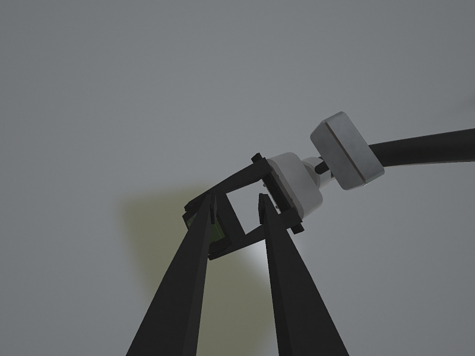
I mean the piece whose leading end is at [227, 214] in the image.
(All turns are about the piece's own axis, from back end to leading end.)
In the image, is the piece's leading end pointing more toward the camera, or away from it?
toward
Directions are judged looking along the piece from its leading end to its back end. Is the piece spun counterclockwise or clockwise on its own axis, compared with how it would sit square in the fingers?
clockwise
